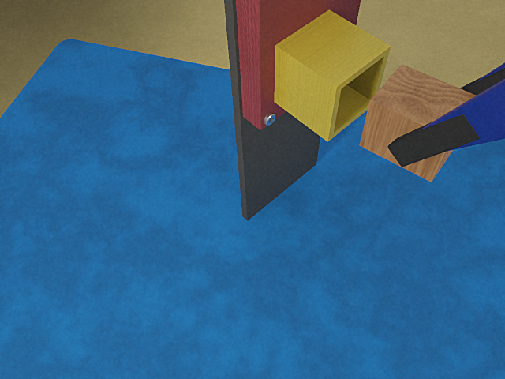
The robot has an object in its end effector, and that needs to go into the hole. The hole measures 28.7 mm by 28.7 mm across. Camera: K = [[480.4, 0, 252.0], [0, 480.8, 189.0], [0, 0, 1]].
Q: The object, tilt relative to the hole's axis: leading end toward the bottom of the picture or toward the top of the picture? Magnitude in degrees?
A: 8.1 degrees down
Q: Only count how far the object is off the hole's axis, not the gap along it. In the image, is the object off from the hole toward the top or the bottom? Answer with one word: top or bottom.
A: top
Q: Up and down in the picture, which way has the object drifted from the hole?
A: Up
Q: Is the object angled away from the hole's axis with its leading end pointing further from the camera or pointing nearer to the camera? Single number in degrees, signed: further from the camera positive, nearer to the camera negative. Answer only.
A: -5.3
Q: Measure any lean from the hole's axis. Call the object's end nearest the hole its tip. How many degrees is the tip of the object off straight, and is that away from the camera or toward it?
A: 5.3°, toward the camera
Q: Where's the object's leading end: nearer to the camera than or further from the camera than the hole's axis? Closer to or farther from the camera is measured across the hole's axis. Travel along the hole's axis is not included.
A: nearer
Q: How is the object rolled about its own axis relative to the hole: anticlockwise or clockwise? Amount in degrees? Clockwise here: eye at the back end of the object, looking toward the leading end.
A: 1.5 degrees clockwise
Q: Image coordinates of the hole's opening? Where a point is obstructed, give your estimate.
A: (358, 95)
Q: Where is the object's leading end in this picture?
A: (379, 105)
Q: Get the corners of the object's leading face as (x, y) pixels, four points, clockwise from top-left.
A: (401, 63), (388, 109), (359, 145), (369, 100)
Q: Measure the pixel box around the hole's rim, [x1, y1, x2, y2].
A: [333, 56, 384, 133]
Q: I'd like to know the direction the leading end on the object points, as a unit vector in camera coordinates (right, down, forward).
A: [-0.79, -0.48, 0.37]
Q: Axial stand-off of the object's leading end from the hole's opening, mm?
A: 12.7 mm
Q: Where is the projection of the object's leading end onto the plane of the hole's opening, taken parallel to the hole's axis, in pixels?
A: (357, 90)
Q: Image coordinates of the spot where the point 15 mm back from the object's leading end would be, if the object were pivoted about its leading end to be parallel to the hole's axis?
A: (408, 124)
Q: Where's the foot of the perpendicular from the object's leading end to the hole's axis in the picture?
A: (380, 110)
